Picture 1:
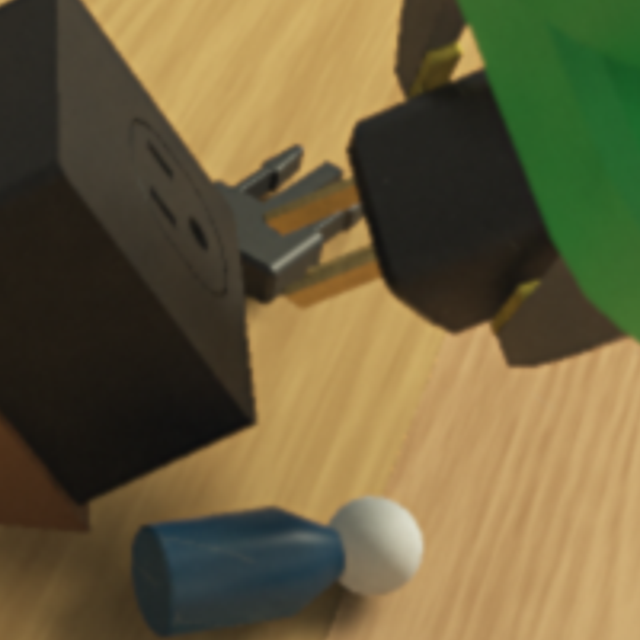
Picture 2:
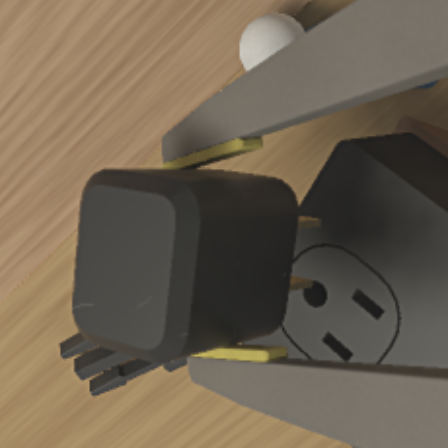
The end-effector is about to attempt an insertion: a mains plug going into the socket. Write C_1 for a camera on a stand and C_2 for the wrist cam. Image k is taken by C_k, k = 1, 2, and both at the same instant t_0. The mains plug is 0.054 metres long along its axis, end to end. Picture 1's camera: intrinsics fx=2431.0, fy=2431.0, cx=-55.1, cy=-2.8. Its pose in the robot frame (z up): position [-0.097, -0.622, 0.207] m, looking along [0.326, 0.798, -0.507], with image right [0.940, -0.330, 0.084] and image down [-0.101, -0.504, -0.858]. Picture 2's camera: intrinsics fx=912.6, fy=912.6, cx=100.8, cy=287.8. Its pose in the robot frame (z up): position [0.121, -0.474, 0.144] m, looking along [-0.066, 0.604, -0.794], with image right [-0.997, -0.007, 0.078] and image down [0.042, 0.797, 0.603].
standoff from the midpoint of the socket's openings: 11.9 mm
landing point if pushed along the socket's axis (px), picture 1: (227, 305)
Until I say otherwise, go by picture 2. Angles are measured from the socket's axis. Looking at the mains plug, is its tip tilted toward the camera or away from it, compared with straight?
away
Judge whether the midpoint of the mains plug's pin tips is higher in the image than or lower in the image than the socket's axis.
higher
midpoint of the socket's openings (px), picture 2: (334, 311)
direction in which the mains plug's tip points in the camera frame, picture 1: [-0.83, 0.40, 0.38]
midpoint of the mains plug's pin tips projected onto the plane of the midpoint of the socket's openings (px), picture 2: (311, 239)
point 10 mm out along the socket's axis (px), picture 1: (235, 179)
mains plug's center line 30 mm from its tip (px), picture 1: (474, 199)
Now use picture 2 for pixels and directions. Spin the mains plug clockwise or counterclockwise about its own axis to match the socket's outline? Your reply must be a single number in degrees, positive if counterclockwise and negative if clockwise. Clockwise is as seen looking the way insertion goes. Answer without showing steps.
-28.1
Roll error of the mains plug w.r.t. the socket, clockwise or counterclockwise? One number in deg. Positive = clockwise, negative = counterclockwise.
-28.1
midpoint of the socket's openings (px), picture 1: (179, 207)
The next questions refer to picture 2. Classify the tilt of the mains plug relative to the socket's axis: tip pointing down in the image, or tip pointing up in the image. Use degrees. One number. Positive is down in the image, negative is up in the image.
3.4
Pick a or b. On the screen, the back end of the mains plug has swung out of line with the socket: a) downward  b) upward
b
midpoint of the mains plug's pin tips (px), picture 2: (282, 246)
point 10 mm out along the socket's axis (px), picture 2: (311, 319)
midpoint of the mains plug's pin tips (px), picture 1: (295, 272)
